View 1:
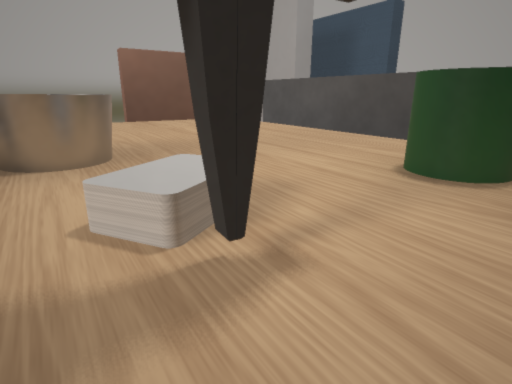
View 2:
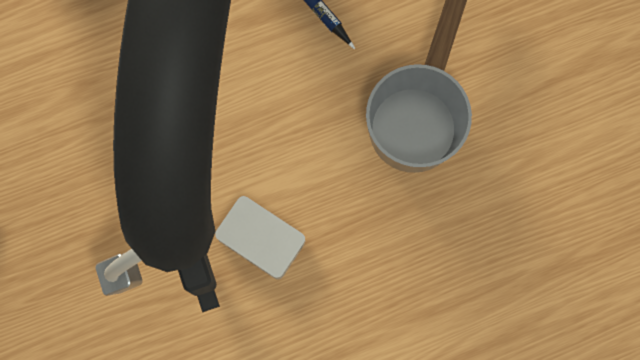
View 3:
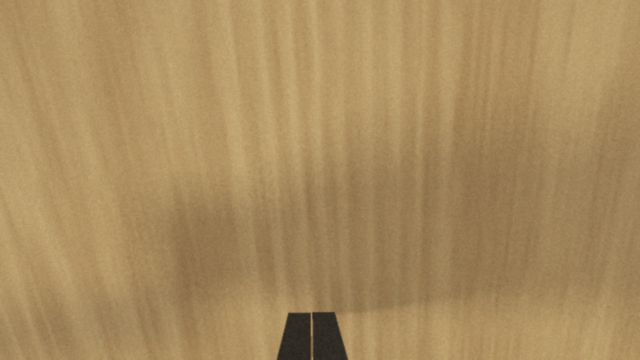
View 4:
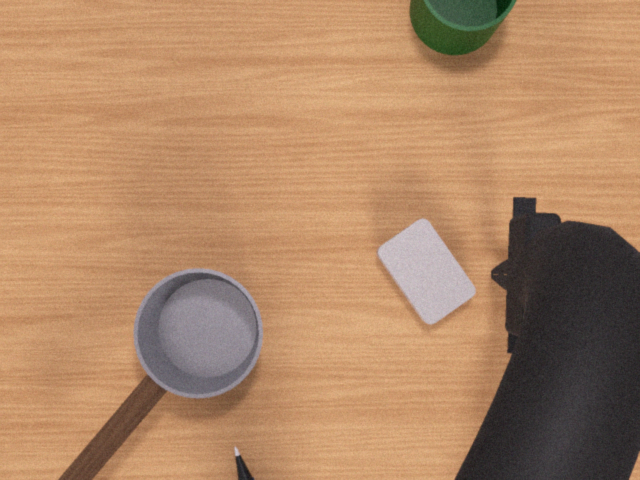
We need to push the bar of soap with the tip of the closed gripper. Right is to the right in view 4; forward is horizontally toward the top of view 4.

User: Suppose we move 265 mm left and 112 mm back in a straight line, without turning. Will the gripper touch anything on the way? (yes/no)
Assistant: yes
